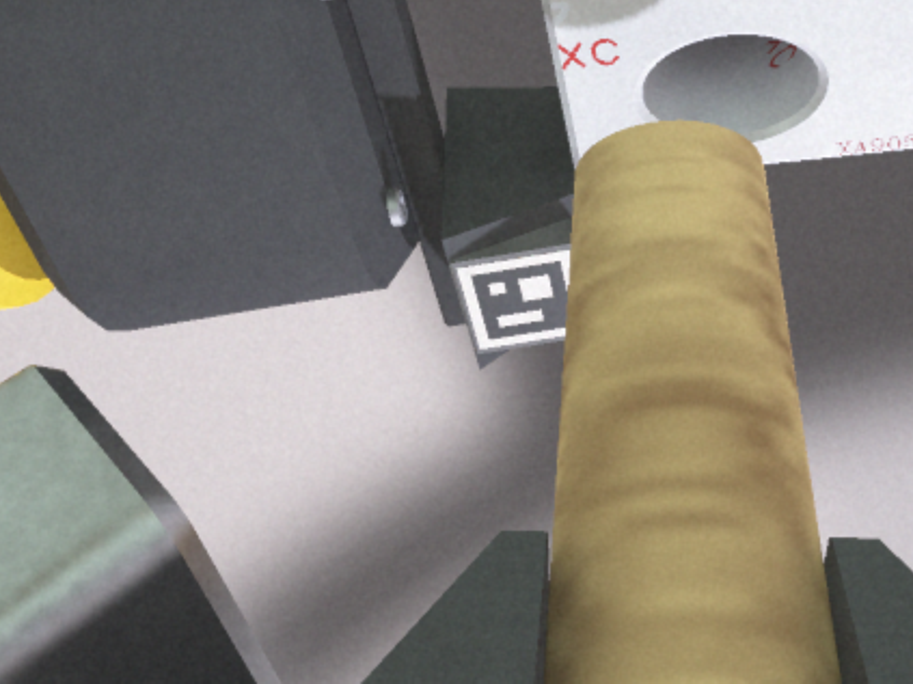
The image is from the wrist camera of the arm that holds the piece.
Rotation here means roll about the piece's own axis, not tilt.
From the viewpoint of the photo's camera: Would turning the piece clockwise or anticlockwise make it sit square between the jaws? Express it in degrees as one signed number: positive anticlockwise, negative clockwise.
-6
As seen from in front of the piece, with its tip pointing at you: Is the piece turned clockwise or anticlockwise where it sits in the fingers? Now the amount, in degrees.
clockwise, 6°
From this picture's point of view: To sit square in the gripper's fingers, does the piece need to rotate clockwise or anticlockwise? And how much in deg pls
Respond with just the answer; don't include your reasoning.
clockwise, 6°
